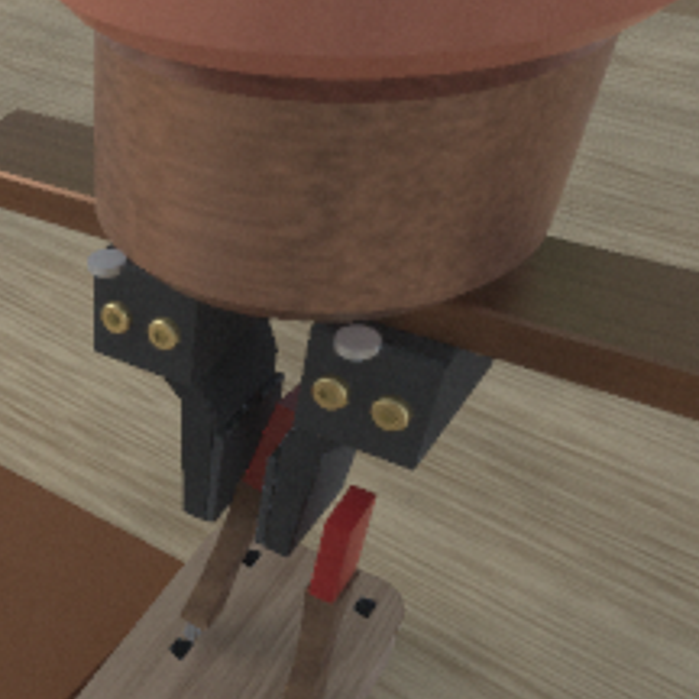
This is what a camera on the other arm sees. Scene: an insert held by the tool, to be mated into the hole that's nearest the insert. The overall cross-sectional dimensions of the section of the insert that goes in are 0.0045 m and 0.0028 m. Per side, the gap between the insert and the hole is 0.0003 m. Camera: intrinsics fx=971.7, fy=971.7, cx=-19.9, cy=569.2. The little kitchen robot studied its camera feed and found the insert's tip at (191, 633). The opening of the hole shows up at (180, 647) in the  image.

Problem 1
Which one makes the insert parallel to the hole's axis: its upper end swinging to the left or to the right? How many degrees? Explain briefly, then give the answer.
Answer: Tip at (191, 633)
50 mm back along its center line: (284, 432)
If it were straight, that would be at (211, 438)
The difference has a component of 73.3 px to the right
At about 6.44 px/mm, that's 73.3 / 6.44 = 11.4 mm
Its upper end leans asin(11.4 / 50) = 13° that way, so its tip points to the left
=> Left, 13 degrees
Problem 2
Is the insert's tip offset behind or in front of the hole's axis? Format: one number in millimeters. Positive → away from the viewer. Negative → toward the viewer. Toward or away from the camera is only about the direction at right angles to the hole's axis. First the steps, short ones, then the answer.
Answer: Tip at (191, 633), hole at (180, 647)
Gap along the axis ≈ 0.7 mm
Pushed straight in, it lands at (191, 635)
Its miss has a component of 13.3 px away from the viewer
Scale that way ≈ 3.99 px/mm
Offset = 13.3 / 3.99 = 3.3 mm
=> +3.3
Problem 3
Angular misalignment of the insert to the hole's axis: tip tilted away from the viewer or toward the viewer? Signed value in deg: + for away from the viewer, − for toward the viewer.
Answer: -5
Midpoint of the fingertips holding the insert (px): (262, 499)
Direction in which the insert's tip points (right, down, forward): [-0.15, 0.69, 0.71]
